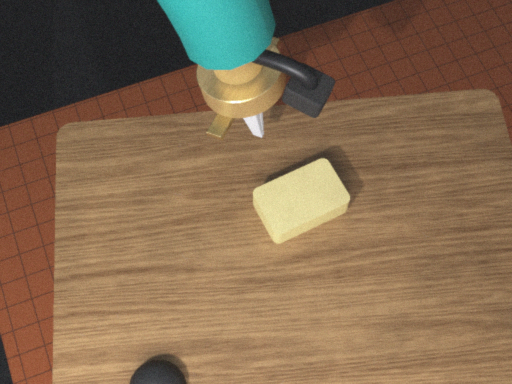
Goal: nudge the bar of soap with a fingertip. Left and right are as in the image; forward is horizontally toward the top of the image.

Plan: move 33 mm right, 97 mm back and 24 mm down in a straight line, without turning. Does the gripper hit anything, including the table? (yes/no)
yes
